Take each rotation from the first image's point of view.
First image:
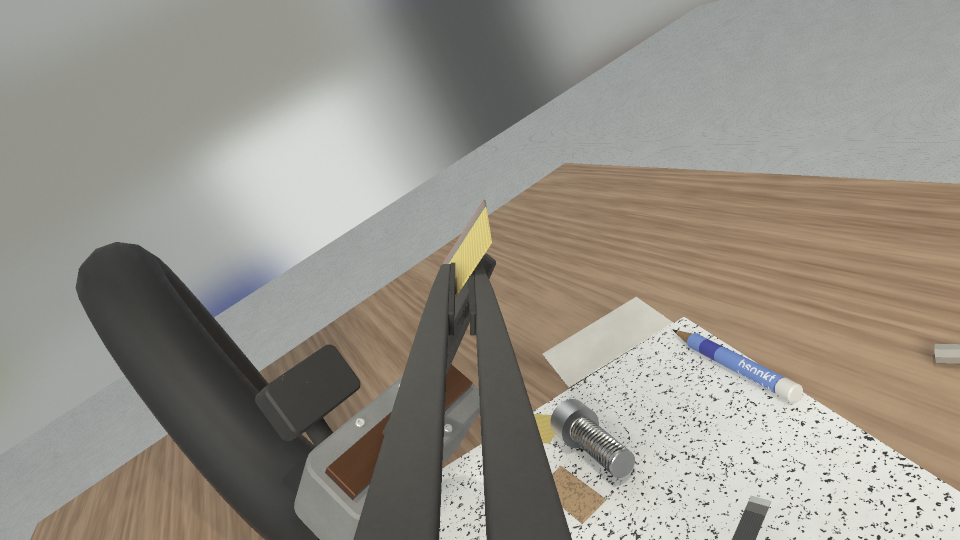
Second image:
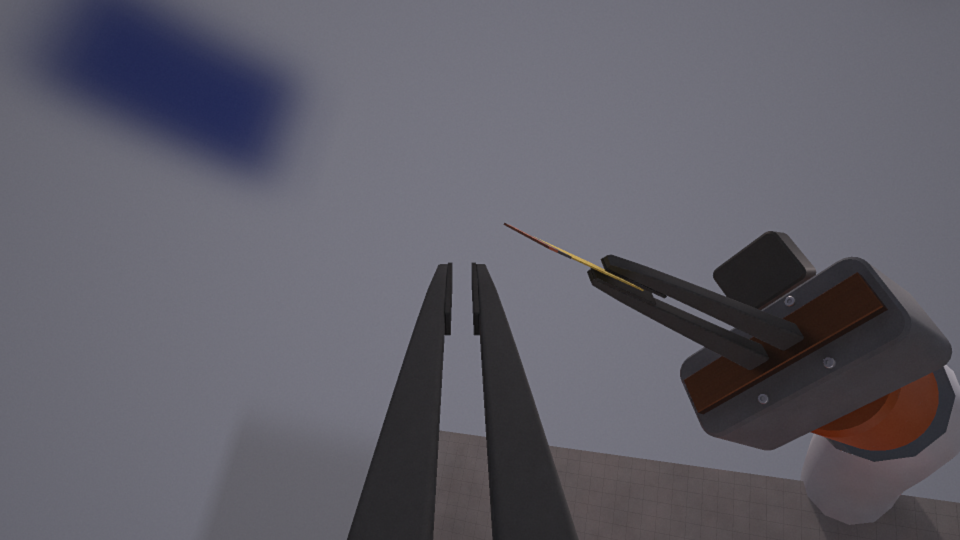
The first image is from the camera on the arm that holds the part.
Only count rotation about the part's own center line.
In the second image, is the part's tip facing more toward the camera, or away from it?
Toward

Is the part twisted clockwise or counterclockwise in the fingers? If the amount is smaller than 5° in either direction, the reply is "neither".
Clockwise

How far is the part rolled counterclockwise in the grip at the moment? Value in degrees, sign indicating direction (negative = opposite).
-32
